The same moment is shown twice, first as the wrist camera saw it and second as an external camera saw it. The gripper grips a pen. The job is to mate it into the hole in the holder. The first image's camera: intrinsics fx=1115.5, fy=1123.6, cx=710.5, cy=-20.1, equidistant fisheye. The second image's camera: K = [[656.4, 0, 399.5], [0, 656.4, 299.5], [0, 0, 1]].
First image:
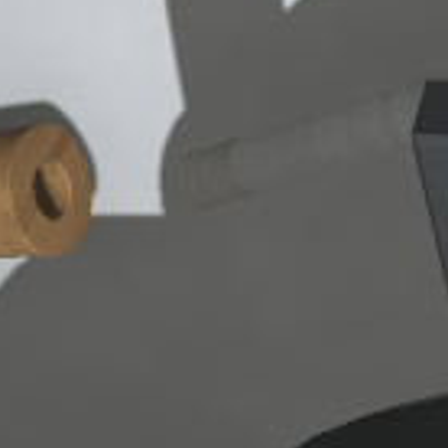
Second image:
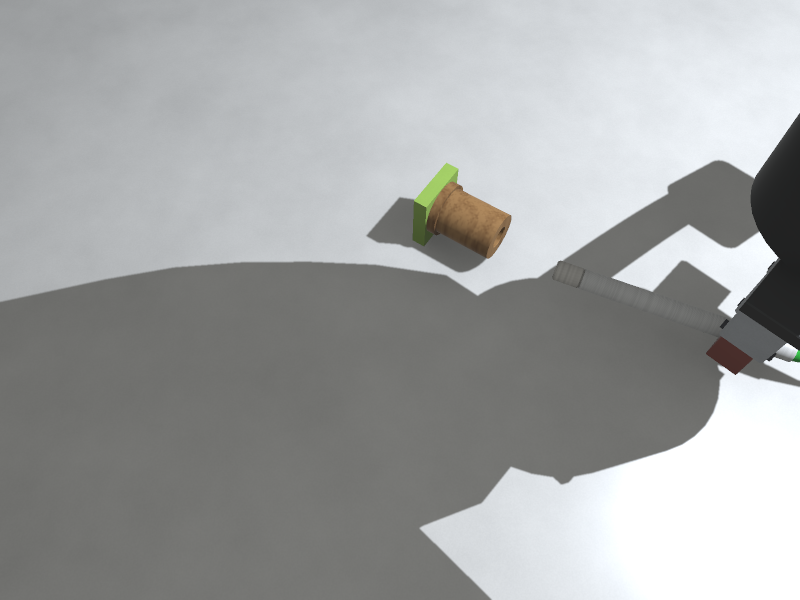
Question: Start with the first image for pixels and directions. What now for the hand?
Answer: Tilt the pen's back end 8.3 degrees down in the image and 7.1 degrees farther from the camera, pivoting on its leading end. Move the pen 1.1 mm up in the image and 1.1 mm closer to the camera. Then guide it straight in.
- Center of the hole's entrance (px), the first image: [52, 189]
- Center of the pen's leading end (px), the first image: [191, 183]
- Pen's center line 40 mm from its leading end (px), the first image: [364, 130]
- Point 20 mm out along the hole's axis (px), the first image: [129, 182]
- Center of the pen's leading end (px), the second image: [554, 269]
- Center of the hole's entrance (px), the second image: [499, 237]
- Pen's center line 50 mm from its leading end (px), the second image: [652, 303]
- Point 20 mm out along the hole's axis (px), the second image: [532, 254]
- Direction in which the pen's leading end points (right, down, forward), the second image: [-0.92, -0.34, 0.19]
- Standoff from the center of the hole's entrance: 33.6 mm
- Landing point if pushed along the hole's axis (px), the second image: [497, 239]
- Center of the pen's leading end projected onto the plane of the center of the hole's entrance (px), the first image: [56, 195]
